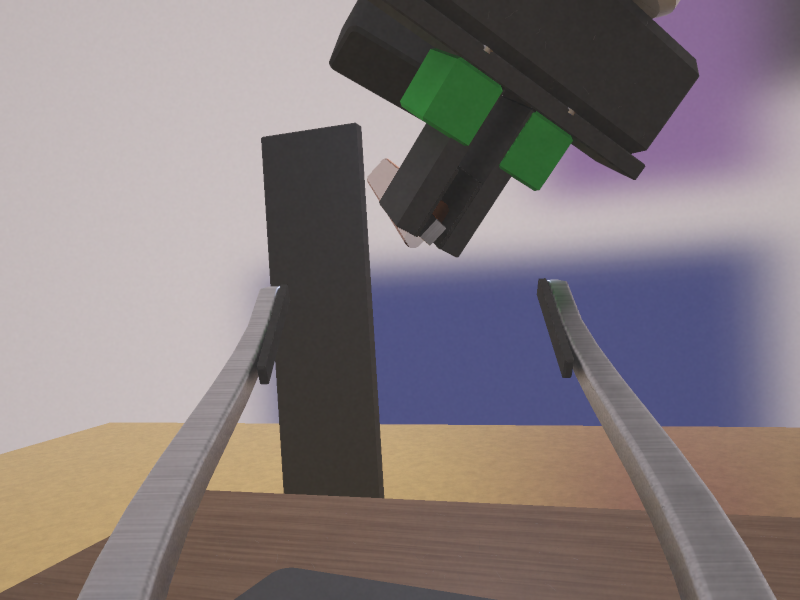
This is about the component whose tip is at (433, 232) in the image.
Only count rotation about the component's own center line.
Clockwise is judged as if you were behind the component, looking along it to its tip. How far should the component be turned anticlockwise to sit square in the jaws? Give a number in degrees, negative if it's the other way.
-12

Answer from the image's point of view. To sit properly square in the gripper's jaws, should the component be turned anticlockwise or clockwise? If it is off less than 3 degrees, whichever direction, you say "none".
Anticlockwise
